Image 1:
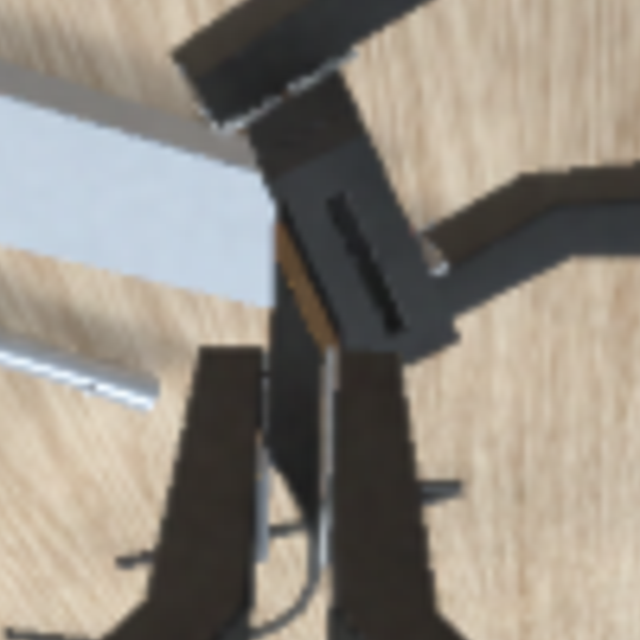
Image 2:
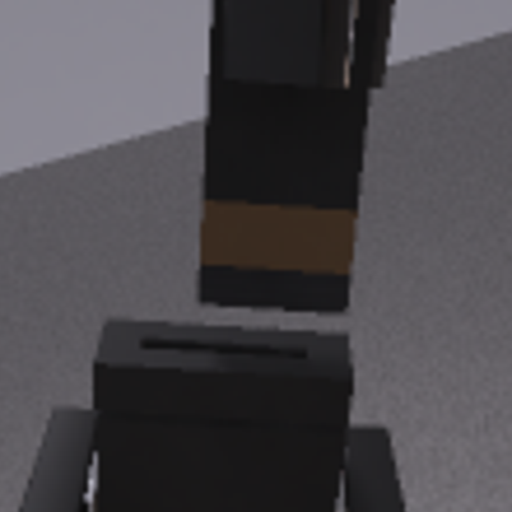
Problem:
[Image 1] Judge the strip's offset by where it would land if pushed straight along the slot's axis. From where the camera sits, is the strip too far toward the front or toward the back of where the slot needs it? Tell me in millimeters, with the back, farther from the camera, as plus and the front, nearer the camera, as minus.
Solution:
-4.1 mm

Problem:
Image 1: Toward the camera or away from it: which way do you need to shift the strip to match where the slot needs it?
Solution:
Away

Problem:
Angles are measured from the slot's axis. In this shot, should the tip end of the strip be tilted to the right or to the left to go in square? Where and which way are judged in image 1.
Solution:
It should be tilted to the left.

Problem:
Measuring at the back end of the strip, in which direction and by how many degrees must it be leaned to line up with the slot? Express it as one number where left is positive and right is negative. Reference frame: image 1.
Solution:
-12°

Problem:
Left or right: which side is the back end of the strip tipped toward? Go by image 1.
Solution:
Left

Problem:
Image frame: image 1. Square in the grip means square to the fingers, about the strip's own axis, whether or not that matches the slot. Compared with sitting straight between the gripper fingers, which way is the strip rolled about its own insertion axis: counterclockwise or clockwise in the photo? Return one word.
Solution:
counterclockwise

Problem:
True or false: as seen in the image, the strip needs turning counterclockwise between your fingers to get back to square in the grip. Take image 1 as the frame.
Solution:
False

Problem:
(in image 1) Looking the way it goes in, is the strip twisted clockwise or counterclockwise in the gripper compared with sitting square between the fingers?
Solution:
It's twisted counterclockwise in the gripper.

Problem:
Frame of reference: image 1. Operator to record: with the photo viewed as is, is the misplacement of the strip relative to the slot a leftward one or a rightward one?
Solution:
Leftward

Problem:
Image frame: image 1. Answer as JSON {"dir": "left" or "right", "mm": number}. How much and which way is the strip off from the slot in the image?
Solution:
{"dir": "left", "mm": 5.0}
